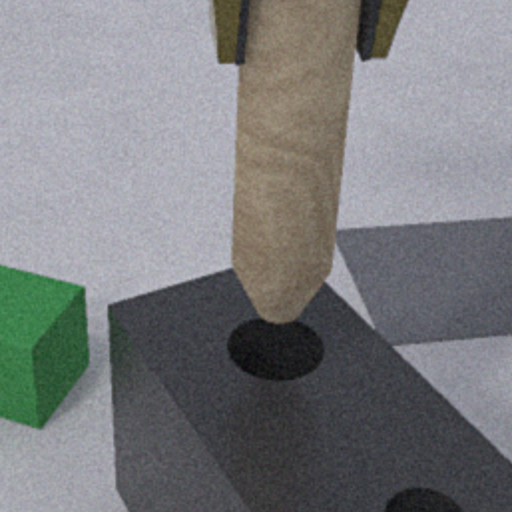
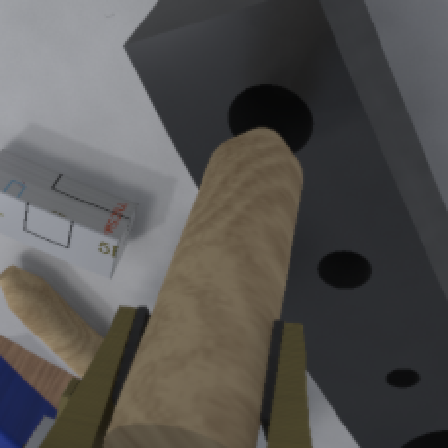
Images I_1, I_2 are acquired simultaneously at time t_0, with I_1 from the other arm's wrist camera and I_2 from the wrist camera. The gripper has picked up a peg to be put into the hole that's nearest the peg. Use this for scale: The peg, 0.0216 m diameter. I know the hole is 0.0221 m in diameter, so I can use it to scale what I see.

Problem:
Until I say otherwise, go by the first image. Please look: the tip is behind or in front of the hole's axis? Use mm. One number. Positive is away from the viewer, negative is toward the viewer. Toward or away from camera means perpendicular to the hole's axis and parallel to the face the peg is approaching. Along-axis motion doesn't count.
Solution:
0.0
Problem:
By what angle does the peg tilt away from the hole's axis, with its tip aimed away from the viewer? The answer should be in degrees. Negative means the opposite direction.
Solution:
0.0
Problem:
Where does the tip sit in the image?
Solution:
(278, 309)
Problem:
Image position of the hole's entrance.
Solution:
(275, 347)
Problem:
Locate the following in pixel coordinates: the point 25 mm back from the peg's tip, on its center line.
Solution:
(285, 212)
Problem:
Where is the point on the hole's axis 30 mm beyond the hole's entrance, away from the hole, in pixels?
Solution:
(283, 236)
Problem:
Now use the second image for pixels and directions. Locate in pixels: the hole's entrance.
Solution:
(270, 121)
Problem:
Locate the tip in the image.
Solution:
(264, 144)
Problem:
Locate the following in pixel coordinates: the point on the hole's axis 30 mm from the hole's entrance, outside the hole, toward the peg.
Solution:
(251, 190)
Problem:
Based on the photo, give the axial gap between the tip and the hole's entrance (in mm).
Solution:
10.9
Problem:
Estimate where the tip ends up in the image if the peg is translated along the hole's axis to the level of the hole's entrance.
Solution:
(270, 121)
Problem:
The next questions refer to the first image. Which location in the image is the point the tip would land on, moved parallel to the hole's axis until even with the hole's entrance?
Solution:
(275, 347)
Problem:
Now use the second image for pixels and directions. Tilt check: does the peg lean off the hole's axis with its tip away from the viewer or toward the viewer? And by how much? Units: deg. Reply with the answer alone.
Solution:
0.0°
